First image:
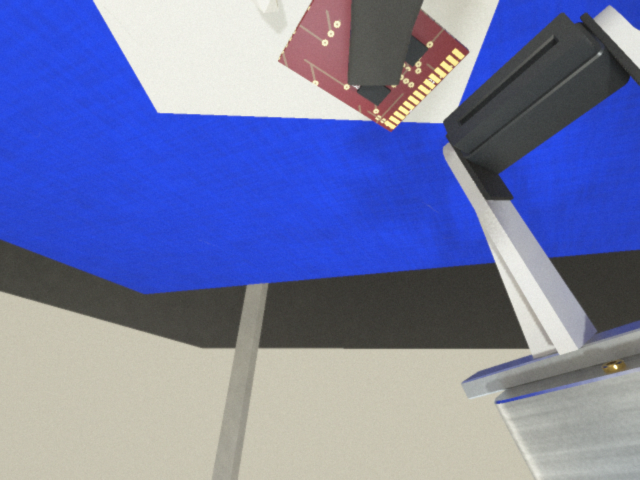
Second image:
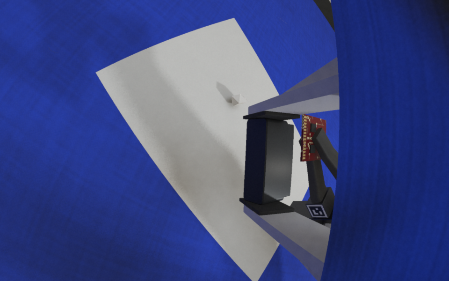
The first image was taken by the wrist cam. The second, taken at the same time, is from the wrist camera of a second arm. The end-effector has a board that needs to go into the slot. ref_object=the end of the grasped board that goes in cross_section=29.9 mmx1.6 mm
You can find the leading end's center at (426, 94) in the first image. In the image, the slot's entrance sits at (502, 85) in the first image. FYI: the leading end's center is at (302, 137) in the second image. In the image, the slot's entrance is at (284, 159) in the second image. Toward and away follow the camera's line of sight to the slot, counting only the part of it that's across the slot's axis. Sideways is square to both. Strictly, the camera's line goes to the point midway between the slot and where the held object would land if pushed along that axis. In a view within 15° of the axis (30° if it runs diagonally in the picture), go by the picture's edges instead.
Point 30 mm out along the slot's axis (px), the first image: (432, 29)
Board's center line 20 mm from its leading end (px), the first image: (372, 55)
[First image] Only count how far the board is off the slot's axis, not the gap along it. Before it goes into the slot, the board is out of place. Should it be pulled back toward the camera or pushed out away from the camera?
Pulled back
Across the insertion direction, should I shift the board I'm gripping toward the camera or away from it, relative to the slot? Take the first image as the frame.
I should shift it toward the camera.
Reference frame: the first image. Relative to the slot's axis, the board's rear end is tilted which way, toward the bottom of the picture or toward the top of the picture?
Up
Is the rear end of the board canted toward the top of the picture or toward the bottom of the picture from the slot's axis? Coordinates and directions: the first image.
Up
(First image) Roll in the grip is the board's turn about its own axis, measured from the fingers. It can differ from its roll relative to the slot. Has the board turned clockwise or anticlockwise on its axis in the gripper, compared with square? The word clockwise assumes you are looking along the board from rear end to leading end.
Anticlockwise
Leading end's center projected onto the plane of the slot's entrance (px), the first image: (464, 119)
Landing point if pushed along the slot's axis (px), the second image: (285, 136)
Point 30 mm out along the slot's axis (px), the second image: (311, 158)
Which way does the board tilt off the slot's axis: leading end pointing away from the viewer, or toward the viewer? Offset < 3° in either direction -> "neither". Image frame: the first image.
Toward
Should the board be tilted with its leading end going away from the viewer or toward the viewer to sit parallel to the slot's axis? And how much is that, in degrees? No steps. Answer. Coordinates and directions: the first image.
7° away
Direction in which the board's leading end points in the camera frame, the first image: [0.83, 0.34, 0.44]
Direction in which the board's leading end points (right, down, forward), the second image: [-0.72, -0.03, -0.70]
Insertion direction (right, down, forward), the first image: [0.82, 0.24, 0.51]
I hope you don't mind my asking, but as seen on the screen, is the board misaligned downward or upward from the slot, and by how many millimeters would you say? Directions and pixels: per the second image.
Upward, 13.5 mm
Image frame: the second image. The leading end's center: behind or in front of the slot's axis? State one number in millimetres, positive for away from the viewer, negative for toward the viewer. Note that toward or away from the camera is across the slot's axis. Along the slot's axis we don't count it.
-0.6
